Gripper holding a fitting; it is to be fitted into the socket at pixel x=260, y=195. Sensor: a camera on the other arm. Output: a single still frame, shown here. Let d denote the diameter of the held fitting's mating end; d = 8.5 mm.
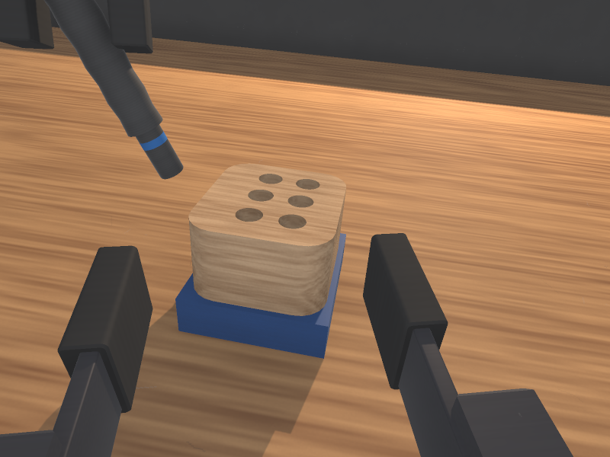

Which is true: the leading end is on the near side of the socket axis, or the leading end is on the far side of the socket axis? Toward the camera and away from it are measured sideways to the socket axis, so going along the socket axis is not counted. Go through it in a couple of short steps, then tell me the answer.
Leading end at (172, 172), socket at (260, 195)
Gap along the axis ≈ 11.0 mm
Pushed straight in, it lands at (175, 200)
Its miss has a component of 4.0 px to the near side
Scale that way ≈ 1.29 px/mm
Offset = 4.0 / 1.29 = 3.1 mm
Answer: Near side
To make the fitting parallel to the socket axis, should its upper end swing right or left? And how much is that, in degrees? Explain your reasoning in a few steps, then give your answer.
Leading end at (172, 172)
50 mm back along its center line: (83, 22)
If it were straight, that would be at (157, 9)
The difference has a component of 76.0 px left
At about 3.81 px/mm, that's 76.0 / 3.81 = 19.9 mm
Its upper end leans asin(19.9 / 50) = 23° that way, so its leading end points right
Answer: Right, 23 degrees
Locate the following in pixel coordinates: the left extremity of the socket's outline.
(247, 195)
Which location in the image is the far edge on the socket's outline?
(259, 189)
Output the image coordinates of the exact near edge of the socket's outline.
(262, 201)
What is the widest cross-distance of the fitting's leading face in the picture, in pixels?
24 px
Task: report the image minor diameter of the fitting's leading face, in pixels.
9 px
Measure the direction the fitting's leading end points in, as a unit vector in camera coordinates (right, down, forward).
[0.32, 0.76, 0.57]
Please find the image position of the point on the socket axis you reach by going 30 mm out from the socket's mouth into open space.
(262, 116)
